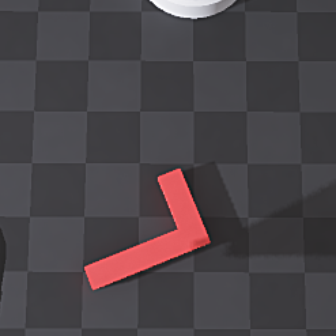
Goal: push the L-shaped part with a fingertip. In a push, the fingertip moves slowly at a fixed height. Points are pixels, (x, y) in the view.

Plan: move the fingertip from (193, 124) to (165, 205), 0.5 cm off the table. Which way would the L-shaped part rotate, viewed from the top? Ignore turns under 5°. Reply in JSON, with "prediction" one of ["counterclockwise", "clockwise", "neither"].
{"prediction": "neither"}
